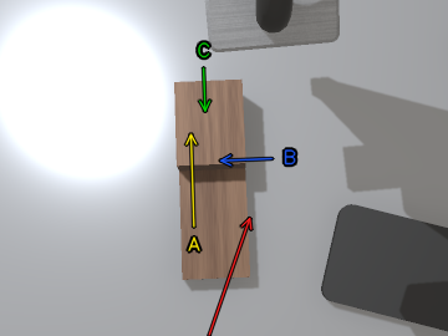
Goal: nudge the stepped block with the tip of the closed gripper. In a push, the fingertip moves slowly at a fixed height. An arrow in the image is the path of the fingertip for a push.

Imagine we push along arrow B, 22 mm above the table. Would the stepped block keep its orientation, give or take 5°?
Yes
